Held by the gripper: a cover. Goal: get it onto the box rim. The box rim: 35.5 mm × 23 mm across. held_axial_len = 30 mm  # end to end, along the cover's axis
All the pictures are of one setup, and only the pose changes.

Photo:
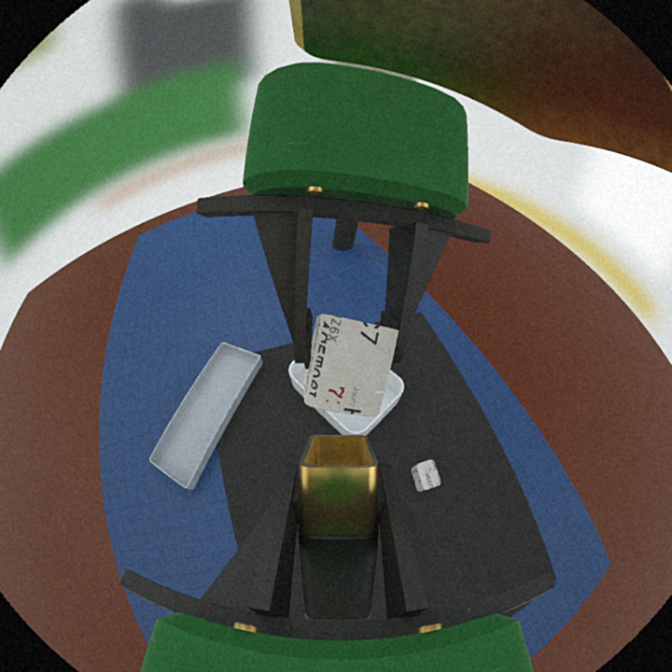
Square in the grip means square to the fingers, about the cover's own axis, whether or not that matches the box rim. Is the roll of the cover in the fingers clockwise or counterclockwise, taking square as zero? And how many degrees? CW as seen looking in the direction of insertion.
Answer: clockwise, 2°
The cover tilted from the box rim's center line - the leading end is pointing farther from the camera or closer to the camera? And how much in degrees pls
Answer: farther, 8°
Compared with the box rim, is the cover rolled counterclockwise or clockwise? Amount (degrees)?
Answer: counterclockwise, 9°
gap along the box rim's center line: 15.9 mm

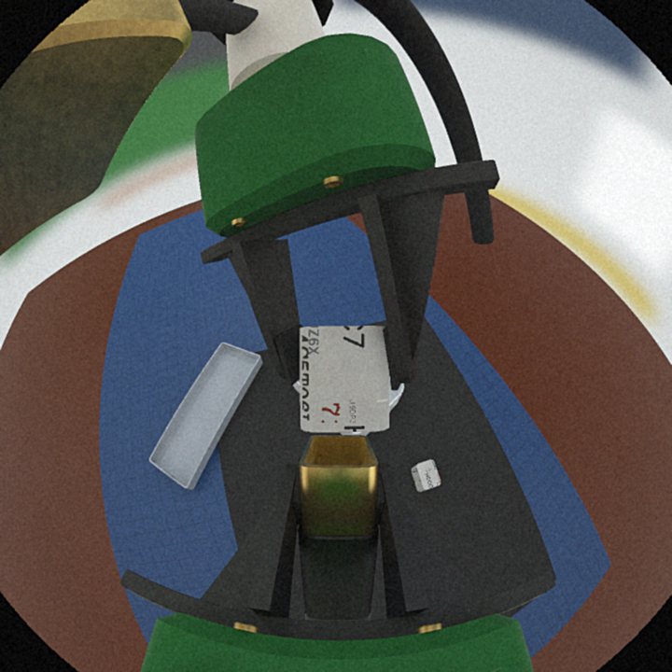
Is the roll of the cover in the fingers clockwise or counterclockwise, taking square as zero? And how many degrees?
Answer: counterclockwise, 30°
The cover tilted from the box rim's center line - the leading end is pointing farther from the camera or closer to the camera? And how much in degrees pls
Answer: 0°
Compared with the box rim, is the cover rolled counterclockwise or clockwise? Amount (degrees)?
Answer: counterclockwise, 1°
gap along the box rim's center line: 9.4 mm

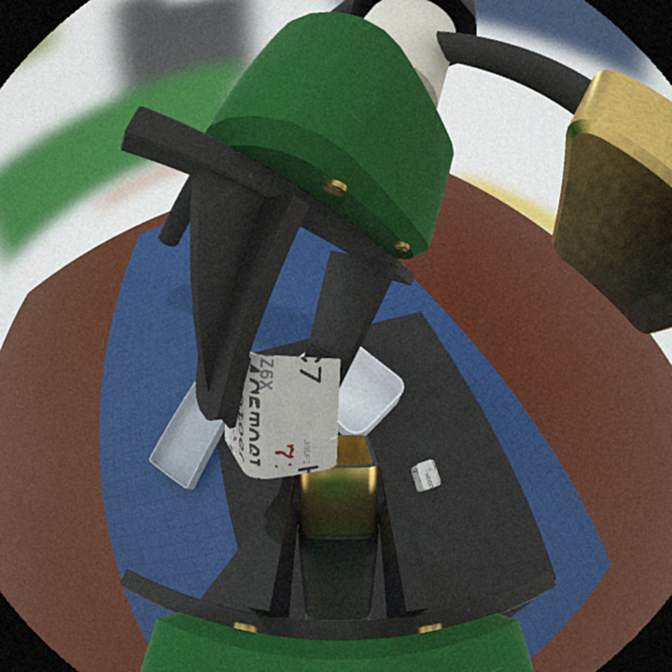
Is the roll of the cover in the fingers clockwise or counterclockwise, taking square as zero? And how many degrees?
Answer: clockwise, 21°
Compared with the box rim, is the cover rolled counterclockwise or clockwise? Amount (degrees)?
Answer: counterclockwise, 33°
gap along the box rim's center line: 0.8 mm

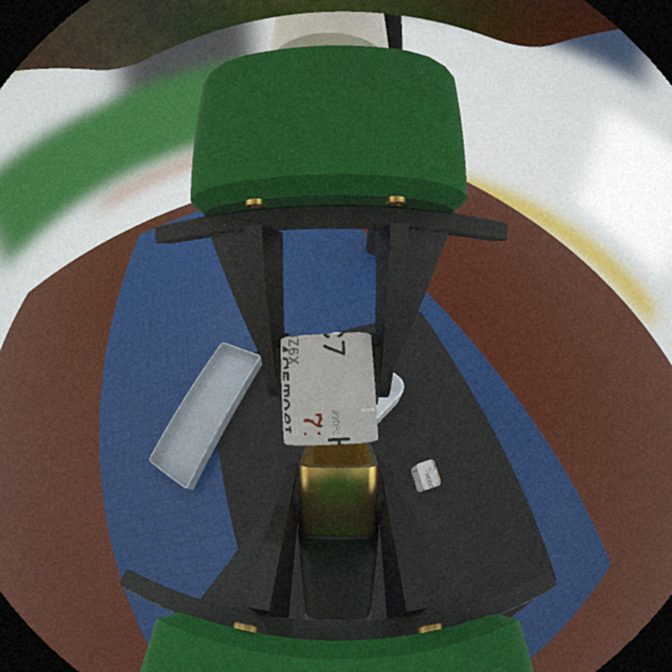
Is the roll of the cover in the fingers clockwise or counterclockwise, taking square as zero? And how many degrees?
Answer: 0°
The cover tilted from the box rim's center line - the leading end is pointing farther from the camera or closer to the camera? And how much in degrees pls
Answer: closer, 8°
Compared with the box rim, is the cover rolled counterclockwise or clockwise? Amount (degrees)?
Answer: 0°
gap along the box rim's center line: 4.7 mm

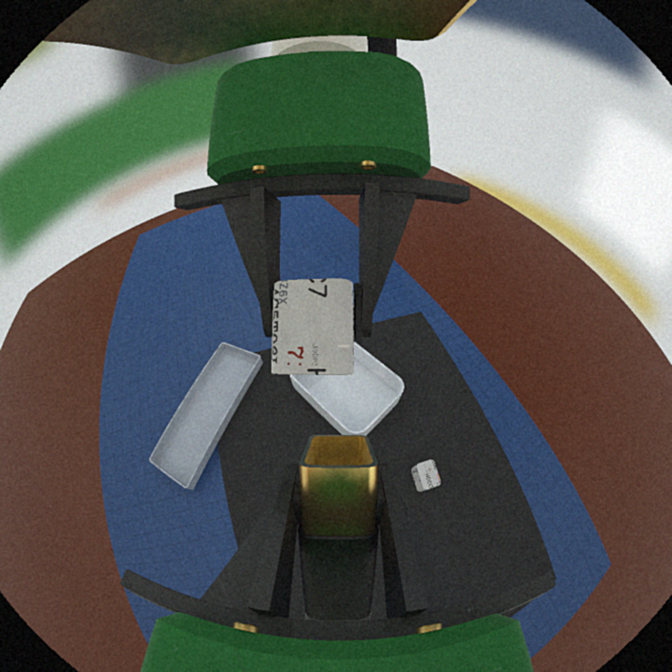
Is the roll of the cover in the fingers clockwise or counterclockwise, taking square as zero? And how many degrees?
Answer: clockwise, 4°
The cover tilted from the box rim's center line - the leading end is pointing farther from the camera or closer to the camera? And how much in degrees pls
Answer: 0°
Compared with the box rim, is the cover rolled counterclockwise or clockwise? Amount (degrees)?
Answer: clockwise, 4°
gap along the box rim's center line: 25.8 mm

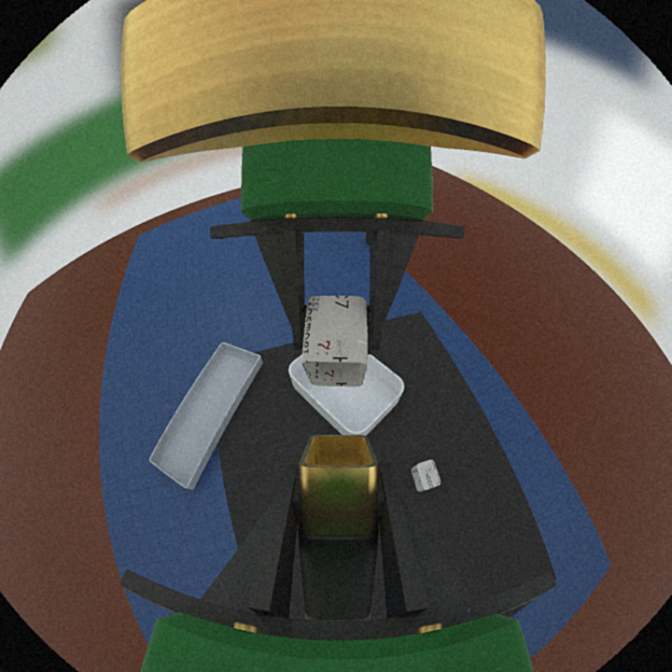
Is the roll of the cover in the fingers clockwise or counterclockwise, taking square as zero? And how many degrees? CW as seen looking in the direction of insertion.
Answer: clockwise, 1°
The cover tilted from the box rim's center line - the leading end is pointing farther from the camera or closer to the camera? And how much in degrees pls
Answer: closer, 19°
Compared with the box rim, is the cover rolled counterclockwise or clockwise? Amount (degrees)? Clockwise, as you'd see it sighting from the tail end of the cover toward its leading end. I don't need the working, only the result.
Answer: clockwise, 2°
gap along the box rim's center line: 23.8 mm

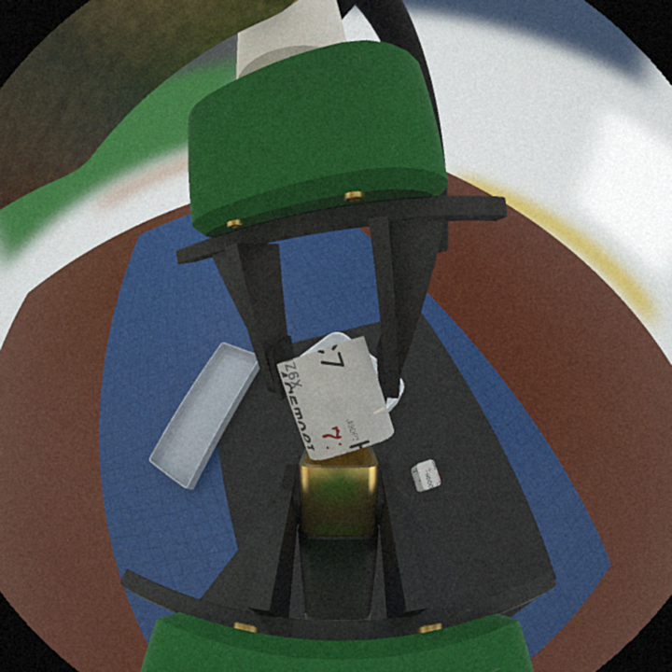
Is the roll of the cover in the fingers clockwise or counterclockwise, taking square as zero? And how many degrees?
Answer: counterclockwise, 18°
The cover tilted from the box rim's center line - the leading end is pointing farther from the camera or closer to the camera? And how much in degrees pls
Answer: farther, 3°
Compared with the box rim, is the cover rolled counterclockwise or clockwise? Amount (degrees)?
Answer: 0°
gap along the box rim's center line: 4.9 mm

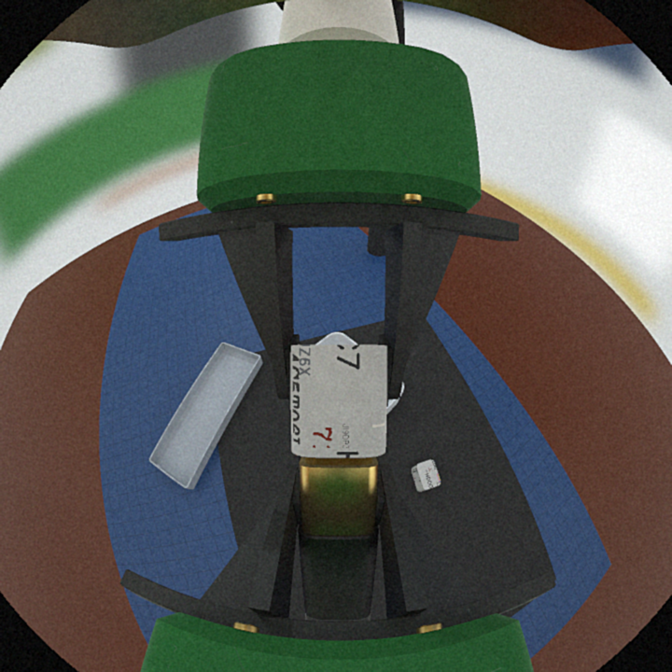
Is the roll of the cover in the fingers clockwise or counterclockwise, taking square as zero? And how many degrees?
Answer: 0°
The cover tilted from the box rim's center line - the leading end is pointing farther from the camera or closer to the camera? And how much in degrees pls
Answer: 0°
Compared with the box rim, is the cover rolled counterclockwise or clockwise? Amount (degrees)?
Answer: 0°
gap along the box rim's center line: 3.7 mm
